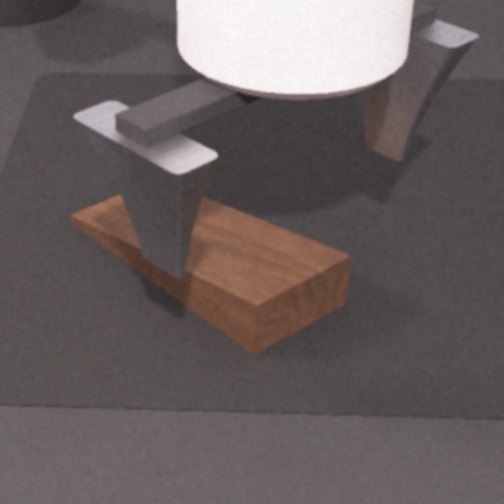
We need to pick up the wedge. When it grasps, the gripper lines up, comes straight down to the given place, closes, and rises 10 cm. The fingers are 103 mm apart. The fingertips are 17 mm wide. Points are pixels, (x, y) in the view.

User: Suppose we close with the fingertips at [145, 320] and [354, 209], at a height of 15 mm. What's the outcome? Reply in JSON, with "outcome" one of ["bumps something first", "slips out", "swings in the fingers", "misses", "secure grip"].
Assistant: {"outcome": "secure grip"}
